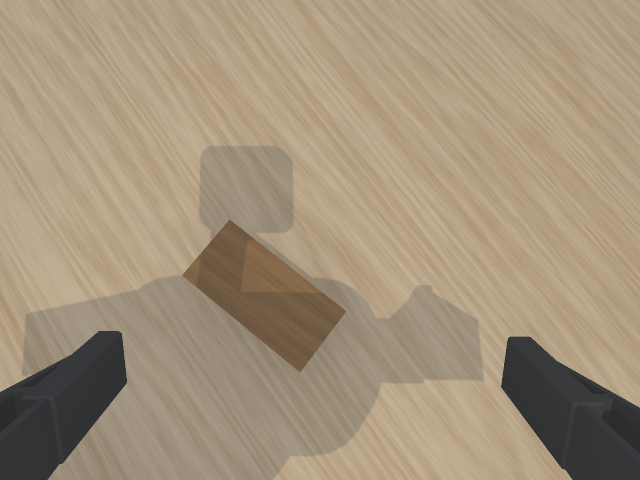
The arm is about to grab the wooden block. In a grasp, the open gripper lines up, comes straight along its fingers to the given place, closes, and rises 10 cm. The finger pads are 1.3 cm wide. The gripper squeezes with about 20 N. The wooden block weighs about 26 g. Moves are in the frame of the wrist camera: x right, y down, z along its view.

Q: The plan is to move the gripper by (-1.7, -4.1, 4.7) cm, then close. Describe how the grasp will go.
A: It slips out as the fingers close.
